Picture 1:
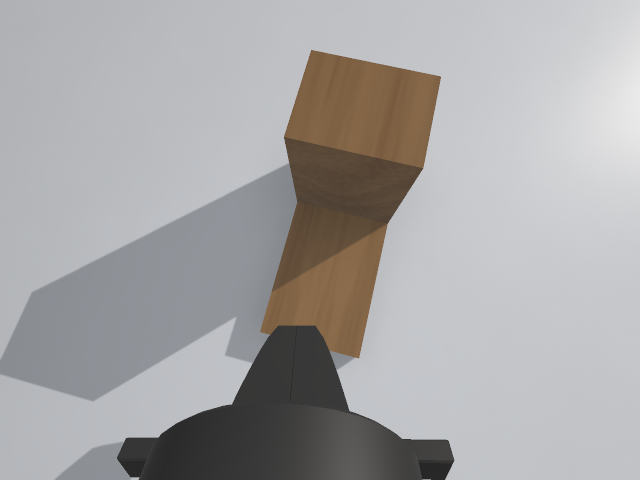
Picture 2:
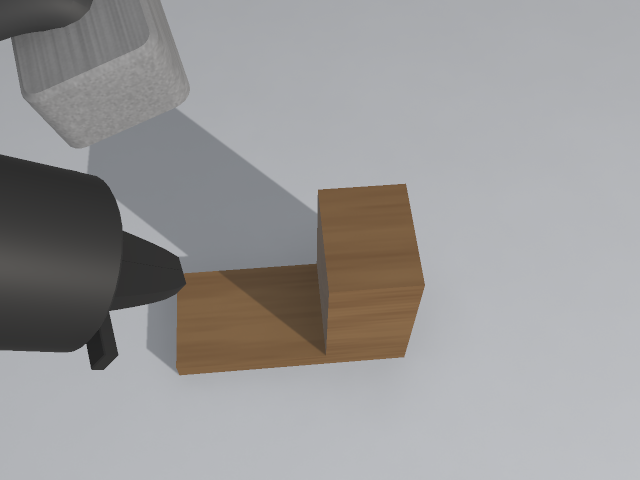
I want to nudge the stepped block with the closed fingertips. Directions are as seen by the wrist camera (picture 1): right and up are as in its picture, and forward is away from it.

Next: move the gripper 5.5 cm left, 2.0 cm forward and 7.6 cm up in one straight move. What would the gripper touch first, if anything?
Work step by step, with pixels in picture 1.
Path of the gripper's tip: (297, 331) to (179, 153)
Height above the table: 4.4 cm to 4.4 cm
Nothing is in the way.
Answer: Nothing
